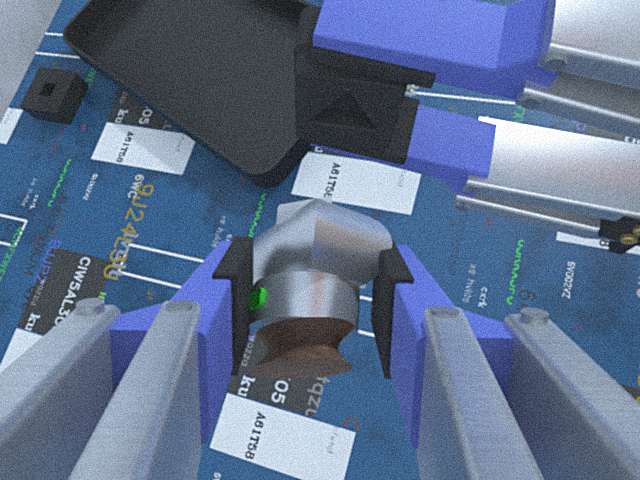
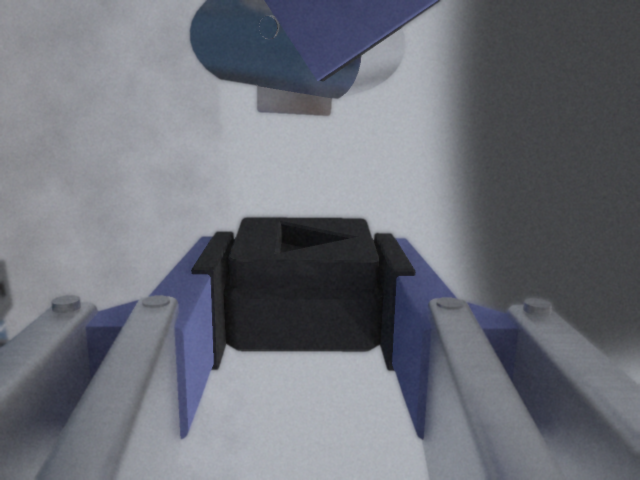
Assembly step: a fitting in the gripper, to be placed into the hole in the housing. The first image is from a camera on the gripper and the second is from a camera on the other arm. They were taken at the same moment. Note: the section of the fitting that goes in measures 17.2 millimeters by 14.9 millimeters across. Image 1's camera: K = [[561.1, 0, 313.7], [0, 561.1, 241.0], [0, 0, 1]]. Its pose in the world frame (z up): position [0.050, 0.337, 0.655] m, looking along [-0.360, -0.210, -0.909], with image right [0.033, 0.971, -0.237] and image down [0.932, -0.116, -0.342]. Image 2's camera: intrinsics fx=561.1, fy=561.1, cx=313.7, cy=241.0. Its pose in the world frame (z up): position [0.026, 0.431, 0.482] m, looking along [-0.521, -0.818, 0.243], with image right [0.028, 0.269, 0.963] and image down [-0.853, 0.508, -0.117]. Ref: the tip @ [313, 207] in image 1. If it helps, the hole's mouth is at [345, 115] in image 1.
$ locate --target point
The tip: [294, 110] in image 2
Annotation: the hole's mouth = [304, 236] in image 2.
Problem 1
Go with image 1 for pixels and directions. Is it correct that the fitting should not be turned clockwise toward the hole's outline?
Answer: Yes
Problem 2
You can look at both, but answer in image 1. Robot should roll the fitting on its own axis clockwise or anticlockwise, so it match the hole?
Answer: anticlockwise
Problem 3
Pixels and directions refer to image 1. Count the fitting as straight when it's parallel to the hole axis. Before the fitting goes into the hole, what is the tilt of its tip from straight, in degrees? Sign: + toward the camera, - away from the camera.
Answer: -2°
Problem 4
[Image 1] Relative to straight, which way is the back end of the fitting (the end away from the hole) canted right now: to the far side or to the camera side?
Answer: Camera side
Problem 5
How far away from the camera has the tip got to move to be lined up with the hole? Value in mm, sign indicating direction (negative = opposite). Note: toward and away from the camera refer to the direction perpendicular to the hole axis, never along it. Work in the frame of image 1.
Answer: -2.7
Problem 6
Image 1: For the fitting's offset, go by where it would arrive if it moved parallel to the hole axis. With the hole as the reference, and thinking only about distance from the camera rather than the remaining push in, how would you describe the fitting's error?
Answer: Further from the camera than the target
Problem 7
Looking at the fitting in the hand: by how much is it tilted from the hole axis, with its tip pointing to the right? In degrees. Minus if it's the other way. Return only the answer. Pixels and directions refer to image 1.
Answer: -4
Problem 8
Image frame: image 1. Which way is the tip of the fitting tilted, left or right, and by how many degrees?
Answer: Left, 4 degrees
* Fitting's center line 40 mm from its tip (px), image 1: [301, 347]
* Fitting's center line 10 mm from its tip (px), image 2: [296, 66]
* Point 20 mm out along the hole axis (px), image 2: [304, 156]
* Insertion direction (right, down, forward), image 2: [-0.01, 0.93, 0.36]
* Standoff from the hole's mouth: 29.9 mm
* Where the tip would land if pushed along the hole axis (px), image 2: [294, 228]
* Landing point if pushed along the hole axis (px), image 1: [327, 118]
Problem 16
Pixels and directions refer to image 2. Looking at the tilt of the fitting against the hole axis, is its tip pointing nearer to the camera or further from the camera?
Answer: Further
